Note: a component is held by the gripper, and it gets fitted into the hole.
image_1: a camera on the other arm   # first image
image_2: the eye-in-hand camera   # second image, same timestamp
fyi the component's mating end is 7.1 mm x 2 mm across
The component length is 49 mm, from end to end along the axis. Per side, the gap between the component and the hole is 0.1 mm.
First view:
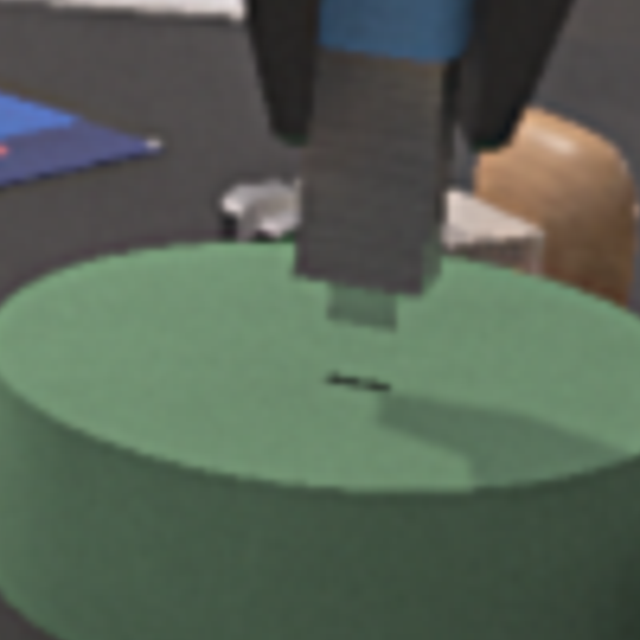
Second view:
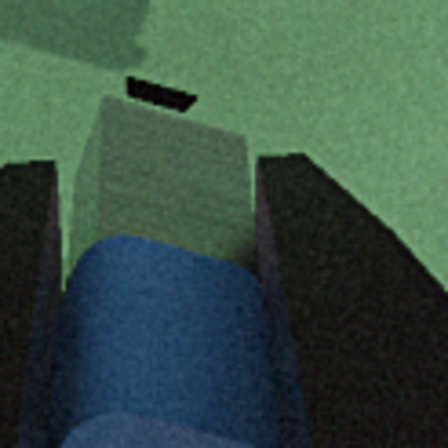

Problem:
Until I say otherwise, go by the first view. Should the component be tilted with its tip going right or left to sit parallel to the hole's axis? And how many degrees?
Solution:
0°

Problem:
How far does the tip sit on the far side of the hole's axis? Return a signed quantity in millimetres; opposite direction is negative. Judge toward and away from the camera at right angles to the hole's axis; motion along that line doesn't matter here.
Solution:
0.1

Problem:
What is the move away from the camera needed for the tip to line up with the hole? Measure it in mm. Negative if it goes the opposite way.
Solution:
-0.1

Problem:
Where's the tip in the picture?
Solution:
(363, 323)

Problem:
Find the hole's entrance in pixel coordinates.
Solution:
(358, 383)

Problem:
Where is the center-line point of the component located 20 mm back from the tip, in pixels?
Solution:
(380, 130)

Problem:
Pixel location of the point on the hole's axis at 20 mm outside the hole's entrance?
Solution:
(373, 192)

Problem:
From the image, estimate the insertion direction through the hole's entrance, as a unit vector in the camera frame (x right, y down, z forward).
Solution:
[-0.07, 0.97, 0.25]

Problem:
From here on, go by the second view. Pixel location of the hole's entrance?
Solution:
(159, 95)

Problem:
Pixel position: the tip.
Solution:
(159, 128)

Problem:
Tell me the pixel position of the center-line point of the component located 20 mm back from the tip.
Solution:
(160, 247)

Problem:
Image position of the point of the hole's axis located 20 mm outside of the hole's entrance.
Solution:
(161, 206)

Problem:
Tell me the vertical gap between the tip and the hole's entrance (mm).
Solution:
6.3

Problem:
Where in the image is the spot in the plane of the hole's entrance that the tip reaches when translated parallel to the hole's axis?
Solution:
(159, 96)

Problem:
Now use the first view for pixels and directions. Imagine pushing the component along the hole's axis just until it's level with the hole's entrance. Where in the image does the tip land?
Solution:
(358, 382)
